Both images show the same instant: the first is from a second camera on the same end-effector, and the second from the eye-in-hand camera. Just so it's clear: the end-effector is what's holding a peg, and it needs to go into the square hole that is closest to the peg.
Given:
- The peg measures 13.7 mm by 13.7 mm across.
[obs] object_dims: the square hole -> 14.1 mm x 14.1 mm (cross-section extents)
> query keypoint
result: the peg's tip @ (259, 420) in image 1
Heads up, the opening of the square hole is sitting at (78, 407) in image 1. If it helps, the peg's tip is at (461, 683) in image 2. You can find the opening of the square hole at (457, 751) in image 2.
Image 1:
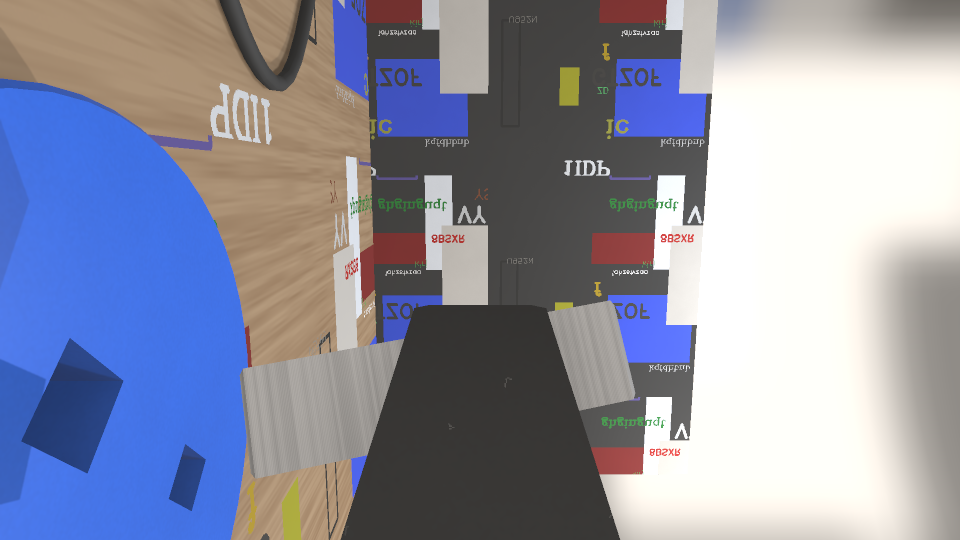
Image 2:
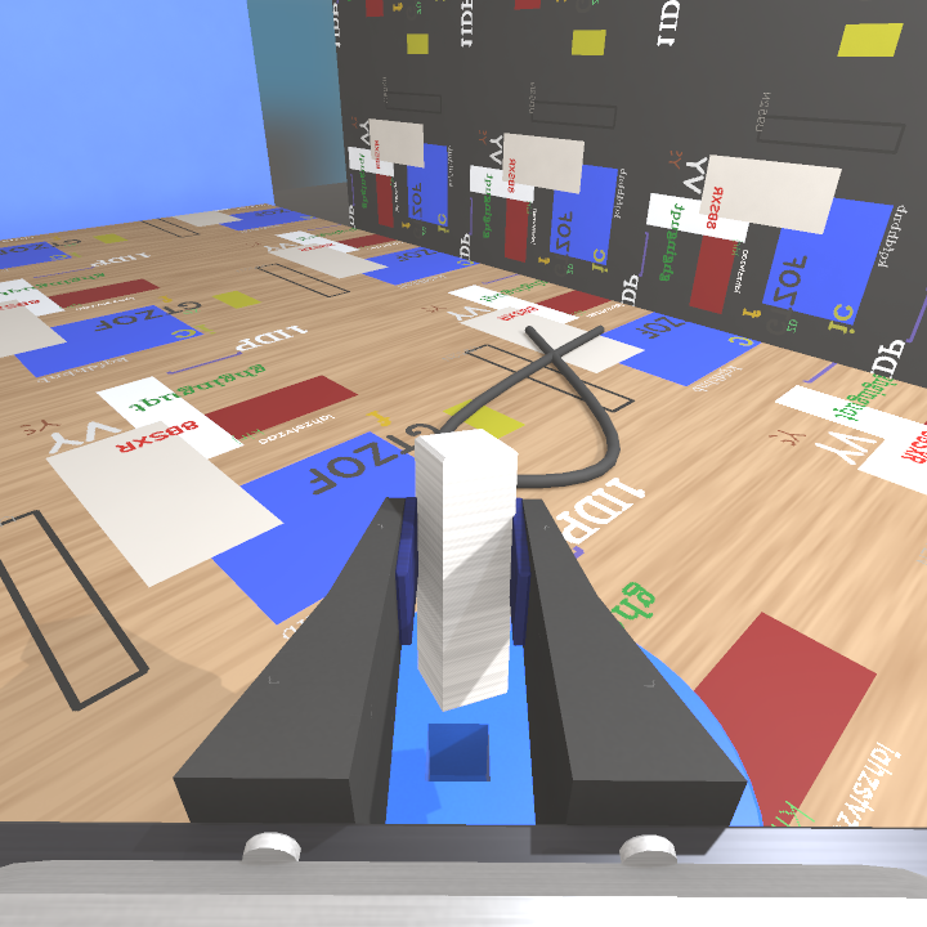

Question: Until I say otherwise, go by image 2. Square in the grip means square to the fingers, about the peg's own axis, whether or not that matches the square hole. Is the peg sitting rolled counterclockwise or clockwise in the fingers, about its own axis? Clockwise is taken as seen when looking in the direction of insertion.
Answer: Counterclockwise
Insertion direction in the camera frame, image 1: [-1.00, 0.00, 0.00]
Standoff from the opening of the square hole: 2.52 cm
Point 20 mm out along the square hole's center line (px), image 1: (223, 406)
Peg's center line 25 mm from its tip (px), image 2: (462, 573)
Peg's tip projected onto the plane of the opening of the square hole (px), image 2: (460, 758)
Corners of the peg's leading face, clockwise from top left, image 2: (422, 672), (476, 657), (502, 694), (444, 711)
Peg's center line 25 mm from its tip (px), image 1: (437, 385)

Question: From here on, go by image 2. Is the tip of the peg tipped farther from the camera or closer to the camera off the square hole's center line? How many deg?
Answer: 12 degrees closer

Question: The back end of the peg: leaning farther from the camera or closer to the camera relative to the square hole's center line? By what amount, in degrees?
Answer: 12 degrees farther

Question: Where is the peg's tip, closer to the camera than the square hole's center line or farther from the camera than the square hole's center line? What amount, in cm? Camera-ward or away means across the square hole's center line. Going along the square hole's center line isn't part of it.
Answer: 0.17 cm closer
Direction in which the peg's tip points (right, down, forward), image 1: [-0.98, 0.17, -0.13]
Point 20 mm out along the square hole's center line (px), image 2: (458, 692)
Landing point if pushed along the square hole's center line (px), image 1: (76, 420)

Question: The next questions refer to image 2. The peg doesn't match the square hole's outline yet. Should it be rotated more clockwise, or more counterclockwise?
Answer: It should be rotated more clockwise.

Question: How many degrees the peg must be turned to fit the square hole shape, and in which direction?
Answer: 24° clockwise
